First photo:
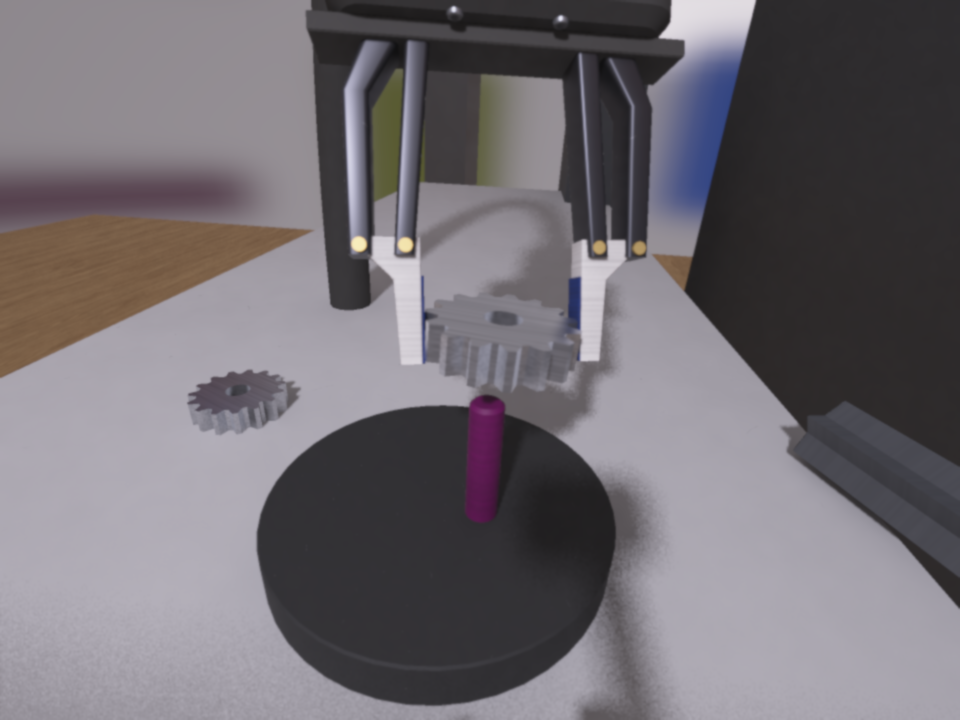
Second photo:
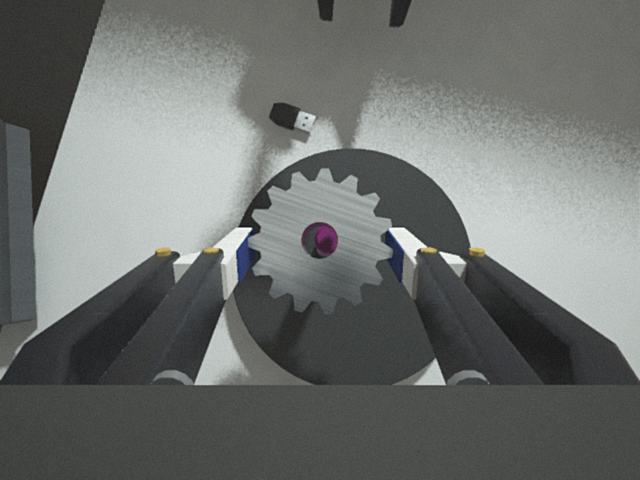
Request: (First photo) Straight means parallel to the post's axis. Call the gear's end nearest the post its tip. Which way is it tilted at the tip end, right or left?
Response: left
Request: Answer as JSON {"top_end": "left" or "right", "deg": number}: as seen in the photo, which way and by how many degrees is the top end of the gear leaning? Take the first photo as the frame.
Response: {"top_end": "right", "deg": 3}
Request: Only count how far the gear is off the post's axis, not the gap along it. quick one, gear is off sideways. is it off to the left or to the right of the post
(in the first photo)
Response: to the right
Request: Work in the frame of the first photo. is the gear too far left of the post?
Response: no
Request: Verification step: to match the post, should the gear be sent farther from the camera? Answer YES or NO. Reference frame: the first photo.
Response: NO
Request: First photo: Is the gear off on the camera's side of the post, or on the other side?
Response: the other side
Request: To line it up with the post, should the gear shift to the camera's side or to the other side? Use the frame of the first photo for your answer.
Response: the camera's side
